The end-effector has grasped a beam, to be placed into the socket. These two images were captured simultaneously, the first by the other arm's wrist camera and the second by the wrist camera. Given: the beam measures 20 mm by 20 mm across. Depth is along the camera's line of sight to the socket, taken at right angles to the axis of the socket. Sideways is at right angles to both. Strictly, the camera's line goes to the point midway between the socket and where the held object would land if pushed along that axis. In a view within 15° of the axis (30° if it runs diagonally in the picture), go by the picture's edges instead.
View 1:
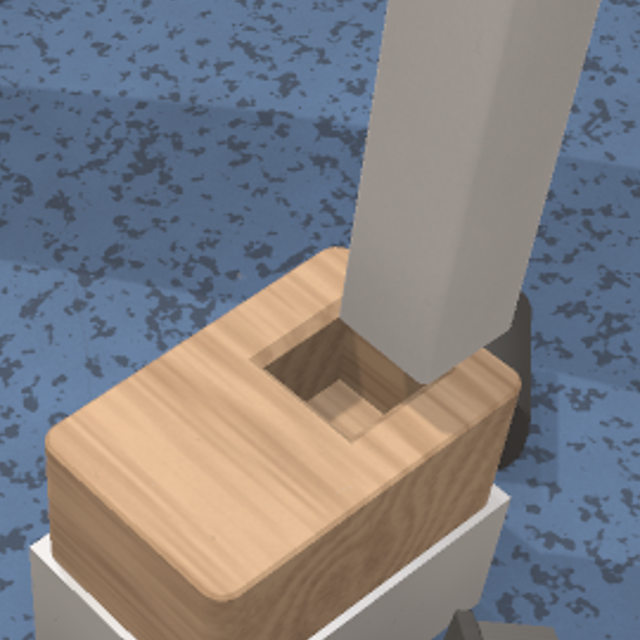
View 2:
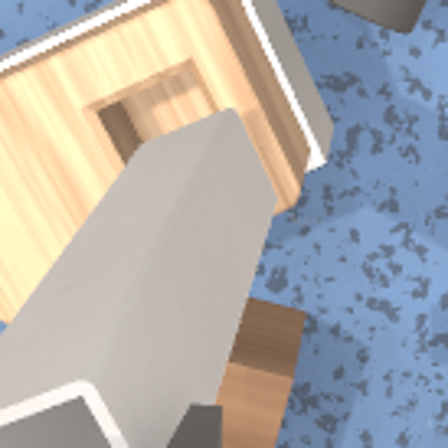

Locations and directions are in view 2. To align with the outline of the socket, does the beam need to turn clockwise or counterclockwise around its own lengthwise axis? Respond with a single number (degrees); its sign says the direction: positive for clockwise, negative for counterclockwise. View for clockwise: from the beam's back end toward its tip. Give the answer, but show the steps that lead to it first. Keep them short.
Across its tip, its midline runs from (184, 125) to (232, 222)
Matched to the socket, that would run from (183, 126) to (233, 221)
So it's rolled about 1° clockwise
Answer: -1

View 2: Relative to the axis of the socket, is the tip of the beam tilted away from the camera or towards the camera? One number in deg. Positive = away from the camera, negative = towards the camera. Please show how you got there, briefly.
If it were straight, the beam would be seen about 18° from end-on
It's seen about 19° from end-on
Its back end leans 19 - 18 = 1° away from the camera, so its tip points towards the camera
Answer: -1

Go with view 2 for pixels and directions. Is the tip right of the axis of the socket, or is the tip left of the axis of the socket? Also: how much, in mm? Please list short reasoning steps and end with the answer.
Tip at (208, 174), socket at (165, 140)
Gap along the axis ≈ 10.9 mm
Pushed straight in, it lands at (217, 158)
Its miss has a component of 53.4 px right
Scale that way ≈ 5.31 px/mm
Offset = 53.4 / 5.31 = 10.1 mm
Answer: right, 10.1 mm
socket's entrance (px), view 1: (351, 364)
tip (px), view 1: (424, 320)
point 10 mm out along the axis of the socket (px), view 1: (358, 322)
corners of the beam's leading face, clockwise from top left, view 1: (335, 315), (424, 257), (514, 326), (424, 387)
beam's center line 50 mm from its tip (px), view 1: (478, 69)
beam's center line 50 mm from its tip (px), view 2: (158, 273)
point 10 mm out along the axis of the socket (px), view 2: (155, 154)
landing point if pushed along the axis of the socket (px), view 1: (414, 366)
